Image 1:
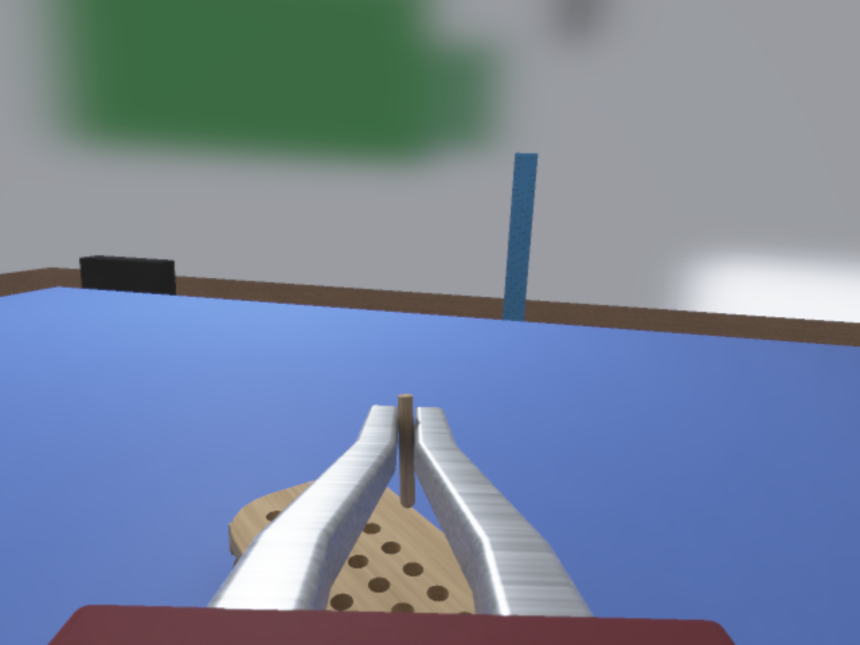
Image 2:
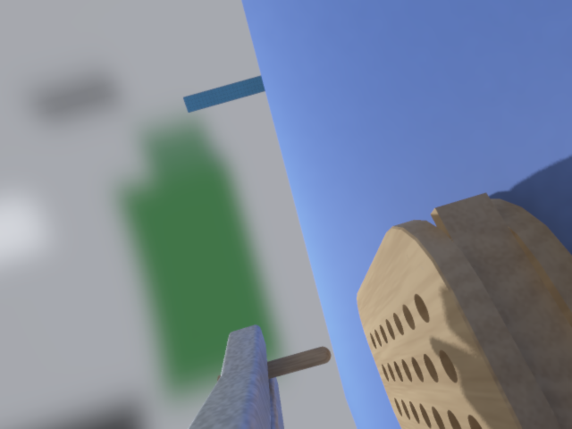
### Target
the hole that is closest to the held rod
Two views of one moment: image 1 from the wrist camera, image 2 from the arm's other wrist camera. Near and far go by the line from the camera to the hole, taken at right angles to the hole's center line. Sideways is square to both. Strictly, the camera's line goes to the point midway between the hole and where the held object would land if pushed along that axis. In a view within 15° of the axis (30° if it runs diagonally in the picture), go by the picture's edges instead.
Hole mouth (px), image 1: (413, 569)
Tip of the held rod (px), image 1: (407, 507)
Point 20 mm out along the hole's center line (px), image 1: (415, 506)
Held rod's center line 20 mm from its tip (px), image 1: (406, 437)
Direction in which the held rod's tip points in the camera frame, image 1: [0.02, 1.00, 0.07]
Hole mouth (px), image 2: (398, 323)
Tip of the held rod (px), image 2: (330, 352)
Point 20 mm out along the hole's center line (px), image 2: (326, 346)
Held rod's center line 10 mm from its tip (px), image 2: (294, 362)
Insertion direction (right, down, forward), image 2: [0.96, -0.28, 0.03]
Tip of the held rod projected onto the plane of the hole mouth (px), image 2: (400, 331)
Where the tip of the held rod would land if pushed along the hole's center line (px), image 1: (405, 569)
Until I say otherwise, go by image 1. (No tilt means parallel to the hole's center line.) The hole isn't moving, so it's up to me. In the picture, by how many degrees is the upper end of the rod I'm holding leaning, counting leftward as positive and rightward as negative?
3.6°
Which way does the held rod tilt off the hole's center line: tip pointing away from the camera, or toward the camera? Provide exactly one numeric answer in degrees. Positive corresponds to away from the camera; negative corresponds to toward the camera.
-8.2
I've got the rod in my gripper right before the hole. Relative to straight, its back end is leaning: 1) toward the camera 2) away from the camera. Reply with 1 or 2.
2
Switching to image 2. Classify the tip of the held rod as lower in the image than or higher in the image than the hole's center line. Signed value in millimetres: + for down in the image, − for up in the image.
1.9
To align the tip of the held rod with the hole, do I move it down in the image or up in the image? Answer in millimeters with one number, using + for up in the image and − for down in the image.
1.9
